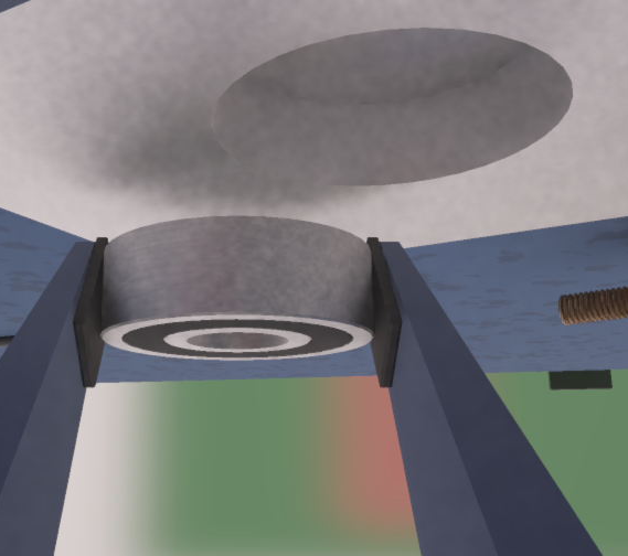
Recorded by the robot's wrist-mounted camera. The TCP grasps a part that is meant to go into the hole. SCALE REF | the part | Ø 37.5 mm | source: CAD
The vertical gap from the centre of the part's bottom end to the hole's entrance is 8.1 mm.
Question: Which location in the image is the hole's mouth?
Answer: (384, 124)
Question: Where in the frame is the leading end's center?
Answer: (237, 258)
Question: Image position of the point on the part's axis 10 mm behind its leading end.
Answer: (237, 327)
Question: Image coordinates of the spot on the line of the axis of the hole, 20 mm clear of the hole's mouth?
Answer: (393, 301)
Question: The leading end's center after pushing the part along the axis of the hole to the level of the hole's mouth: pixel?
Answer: (237, 204)
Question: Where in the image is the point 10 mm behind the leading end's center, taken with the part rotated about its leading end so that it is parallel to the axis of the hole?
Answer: (237, 327)
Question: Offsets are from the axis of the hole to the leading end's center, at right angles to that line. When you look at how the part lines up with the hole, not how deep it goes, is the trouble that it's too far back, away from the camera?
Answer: Yes
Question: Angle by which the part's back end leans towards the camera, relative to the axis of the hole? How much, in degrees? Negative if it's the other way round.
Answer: +1
